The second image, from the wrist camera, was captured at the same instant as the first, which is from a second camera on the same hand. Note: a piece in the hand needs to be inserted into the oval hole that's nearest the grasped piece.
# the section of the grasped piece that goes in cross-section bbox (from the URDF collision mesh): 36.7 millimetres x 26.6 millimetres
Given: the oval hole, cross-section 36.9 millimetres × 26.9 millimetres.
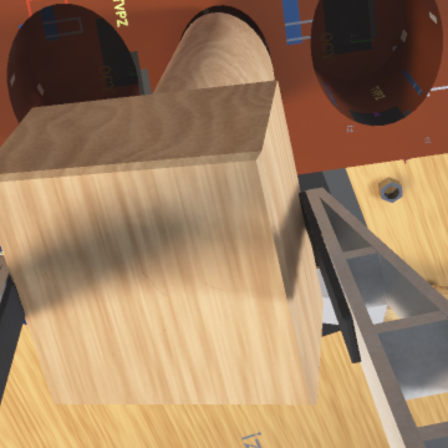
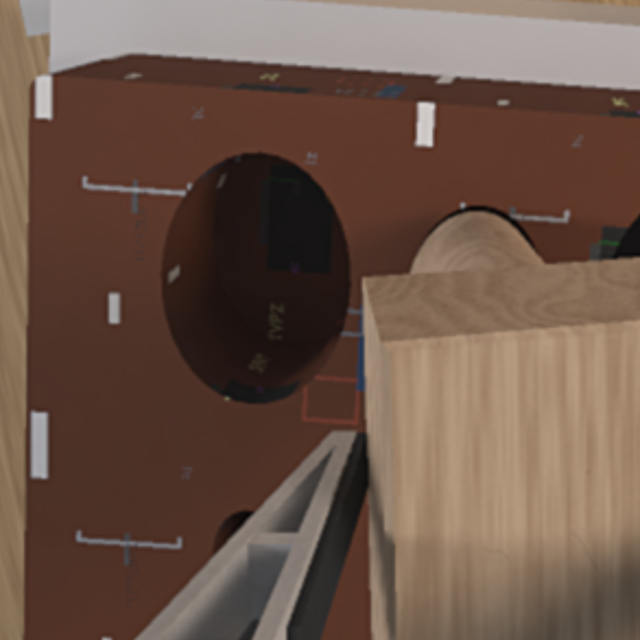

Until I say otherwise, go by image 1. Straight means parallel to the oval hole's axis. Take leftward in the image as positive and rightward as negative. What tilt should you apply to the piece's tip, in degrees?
14°
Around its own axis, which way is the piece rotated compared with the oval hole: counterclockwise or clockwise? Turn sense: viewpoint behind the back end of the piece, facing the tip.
counterclockwise
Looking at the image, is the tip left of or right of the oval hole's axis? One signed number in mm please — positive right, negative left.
0.0
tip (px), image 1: [225, 73]
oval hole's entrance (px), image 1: [224, 66]
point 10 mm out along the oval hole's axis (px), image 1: [227, 80]
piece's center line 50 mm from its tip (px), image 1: [191, 168]
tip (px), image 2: [474, 303]
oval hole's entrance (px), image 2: [476, 295]
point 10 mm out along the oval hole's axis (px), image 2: [472, 311]
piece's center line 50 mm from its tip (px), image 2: [528, 401]
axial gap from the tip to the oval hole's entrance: 5.3 mm
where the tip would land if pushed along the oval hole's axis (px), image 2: [476, 295]
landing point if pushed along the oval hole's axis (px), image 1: [224, 66]
